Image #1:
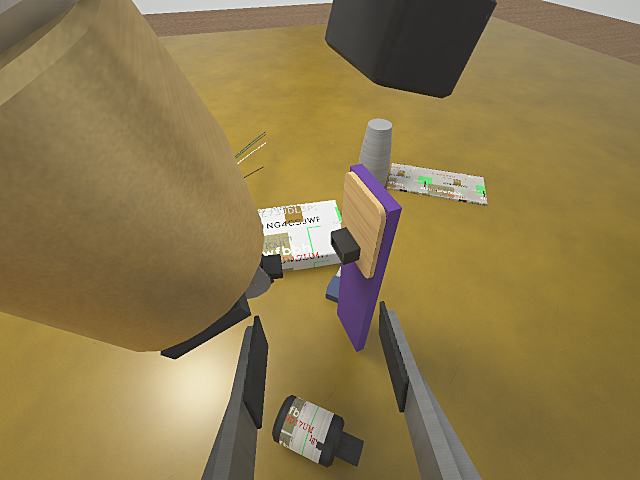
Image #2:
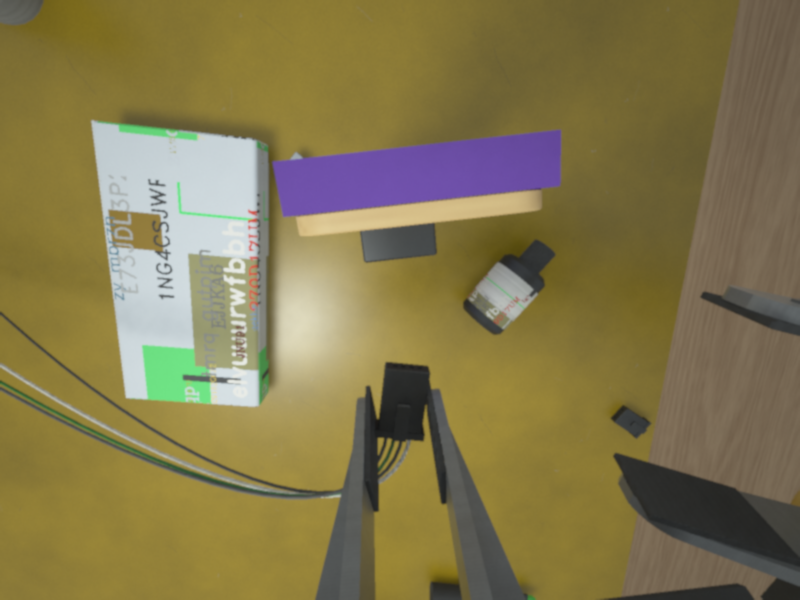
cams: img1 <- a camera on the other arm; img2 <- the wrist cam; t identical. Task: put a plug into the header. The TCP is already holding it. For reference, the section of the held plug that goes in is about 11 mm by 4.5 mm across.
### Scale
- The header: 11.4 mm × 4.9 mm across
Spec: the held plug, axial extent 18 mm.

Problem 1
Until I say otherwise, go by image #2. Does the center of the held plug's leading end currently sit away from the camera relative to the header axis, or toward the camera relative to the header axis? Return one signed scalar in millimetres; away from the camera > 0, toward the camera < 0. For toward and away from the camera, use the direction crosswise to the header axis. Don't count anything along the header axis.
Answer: +0.9
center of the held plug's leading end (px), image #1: (281, 265)
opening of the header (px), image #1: (336, 248)
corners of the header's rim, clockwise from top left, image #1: (331, 236), (342, 253), (341, 260), (331, 243)
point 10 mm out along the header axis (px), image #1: (317, 254)
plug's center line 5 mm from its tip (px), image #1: (270, 267)
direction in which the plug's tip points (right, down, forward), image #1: [0.98, -0.10, 0.16]
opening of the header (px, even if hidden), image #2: (400, 256)
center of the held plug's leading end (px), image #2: (407, 366)
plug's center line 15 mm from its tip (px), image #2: (400, 421)
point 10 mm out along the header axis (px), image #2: (404, 299)
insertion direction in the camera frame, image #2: [-0.11, -0.96, -0.27]
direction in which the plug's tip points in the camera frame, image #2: [0.12, -0.97, -0.22]
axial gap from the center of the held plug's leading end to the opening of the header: 27.2 mm
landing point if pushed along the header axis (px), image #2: (395, 256)
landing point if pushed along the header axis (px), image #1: (335, 248)

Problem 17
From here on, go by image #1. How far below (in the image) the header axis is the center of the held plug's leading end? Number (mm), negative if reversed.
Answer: -0.3

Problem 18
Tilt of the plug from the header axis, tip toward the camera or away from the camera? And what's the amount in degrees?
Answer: toward, 6°

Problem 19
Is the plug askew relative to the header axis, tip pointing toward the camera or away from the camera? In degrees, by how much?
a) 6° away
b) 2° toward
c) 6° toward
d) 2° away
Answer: c
